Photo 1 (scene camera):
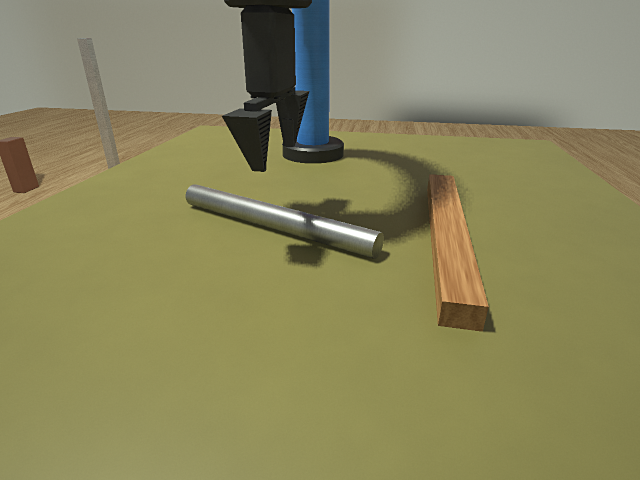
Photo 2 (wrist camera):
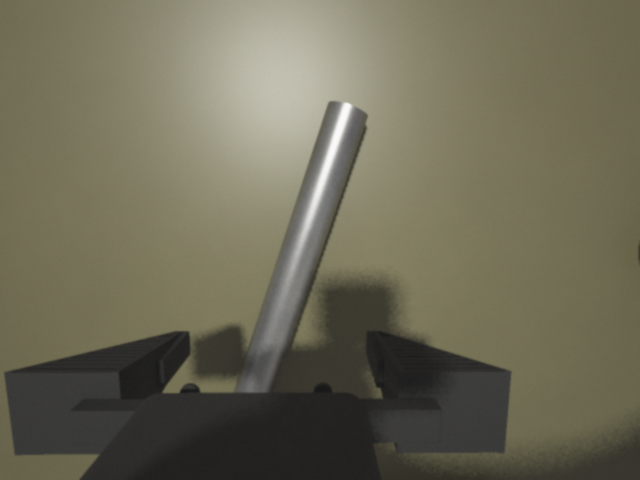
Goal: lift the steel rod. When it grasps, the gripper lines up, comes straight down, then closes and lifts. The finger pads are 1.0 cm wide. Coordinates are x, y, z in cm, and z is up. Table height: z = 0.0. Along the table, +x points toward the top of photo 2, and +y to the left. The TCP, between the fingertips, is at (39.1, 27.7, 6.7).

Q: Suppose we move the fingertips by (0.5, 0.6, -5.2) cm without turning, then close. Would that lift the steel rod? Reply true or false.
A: false

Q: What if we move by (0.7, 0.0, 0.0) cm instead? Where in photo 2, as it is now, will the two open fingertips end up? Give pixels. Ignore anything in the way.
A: (189, 327) and (366, 326)

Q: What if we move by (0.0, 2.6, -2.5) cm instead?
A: (153, 320) and (303, 320)

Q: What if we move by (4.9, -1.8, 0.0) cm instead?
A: (230, 221) and (414, 221)

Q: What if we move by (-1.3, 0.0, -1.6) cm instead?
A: (204, 353) and (360, 353)
